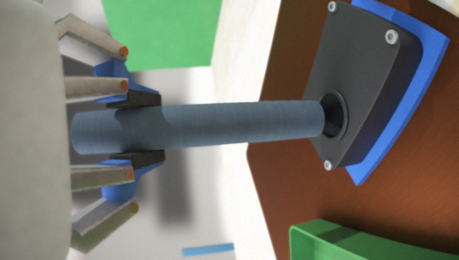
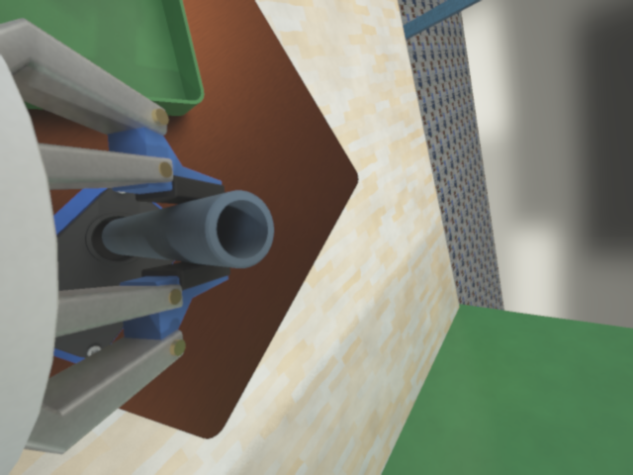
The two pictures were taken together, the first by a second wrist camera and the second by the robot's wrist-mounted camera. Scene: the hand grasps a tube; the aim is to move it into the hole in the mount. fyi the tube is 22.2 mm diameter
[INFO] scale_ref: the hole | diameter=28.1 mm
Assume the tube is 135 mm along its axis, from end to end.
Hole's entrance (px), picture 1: (328, 115)
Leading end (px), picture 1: (313, 118)
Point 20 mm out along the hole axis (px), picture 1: (303, 117)
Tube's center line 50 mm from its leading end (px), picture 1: (234, 123)
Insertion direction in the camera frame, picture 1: [0.98, -0.07, 0.21]
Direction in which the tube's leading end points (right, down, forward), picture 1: [0.98, -0.07, 0.21]
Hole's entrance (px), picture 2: (119, 238)
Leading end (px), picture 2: (124, 236)
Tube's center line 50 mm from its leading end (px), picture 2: (149, 234)
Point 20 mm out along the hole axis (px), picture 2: (128, 238)
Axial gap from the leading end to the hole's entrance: 12.2 mm
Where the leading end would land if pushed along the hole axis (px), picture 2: (119, 236)
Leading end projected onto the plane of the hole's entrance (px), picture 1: (329, 117)

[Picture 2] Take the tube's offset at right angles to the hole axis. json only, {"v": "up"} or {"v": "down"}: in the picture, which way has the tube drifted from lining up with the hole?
{"v": "up"}
